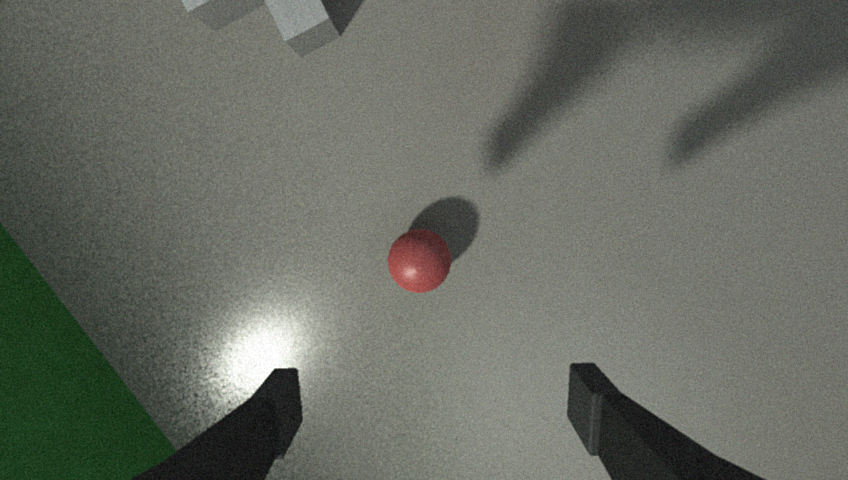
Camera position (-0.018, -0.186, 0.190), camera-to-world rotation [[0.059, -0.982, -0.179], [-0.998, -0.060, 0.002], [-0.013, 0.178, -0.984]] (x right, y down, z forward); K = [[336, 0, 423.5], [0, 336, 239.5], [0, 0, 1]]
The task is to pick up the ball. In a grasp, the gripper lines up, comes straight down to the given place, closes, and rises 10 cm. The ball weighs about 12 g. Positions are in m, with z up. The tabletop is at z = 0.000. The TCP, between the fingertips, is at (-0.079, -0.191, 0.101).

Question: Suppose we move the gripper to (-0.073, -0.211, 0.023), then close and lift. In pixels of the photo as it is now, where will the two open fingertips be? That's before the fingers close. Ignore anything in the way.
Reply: (394, 291) and (545, 288)

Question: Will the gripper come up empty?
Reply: Yes
